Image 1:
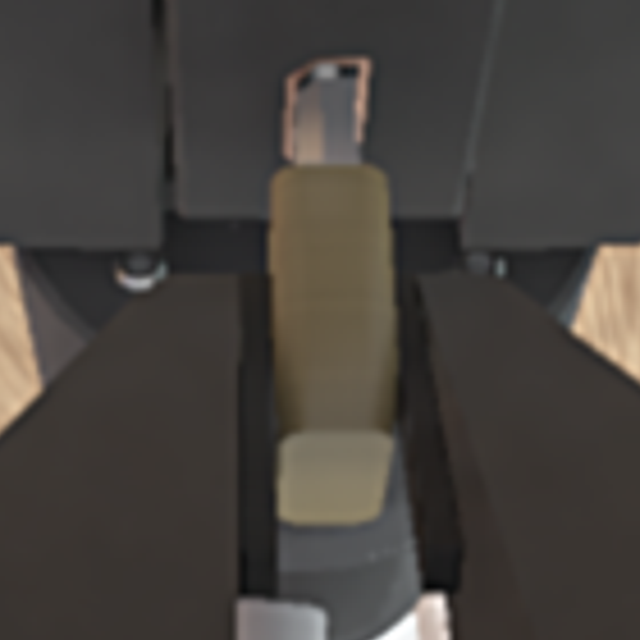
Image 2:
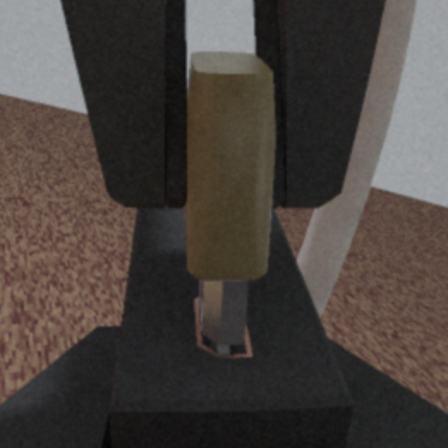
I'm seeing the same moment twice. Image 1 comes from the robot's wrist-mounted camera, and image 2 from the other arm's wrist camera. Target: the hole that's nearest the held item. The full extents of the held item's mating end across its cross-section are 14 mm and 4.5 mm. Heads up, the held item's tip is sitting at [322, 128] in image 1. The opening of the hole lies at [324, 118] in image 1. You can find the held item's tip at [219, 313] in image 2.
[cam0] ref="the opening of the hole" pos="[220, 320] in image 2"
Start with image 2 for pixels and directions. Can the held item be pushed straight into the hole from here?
Yes. It's lined up and straight, so slide it straight in.
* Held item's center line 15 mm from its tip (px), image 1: [327, 296]
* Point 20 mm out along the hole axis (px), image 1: [331, 344]
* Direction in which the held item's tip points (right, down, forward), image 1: [-0.01, -0.74, 0.68]
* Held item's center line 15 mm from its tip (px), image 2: [224, 195]
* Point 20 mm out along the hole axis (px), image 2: [226, 160]
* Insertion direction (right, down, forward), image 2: [0.00, 0.94, 0.34]
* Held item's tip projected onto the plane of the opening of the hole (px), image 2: [219, 320]
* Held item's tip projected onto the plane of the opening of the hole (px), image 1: [321, 118]
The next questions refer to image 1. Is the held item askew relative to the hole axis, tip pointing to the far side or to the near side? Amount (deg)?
0.0°
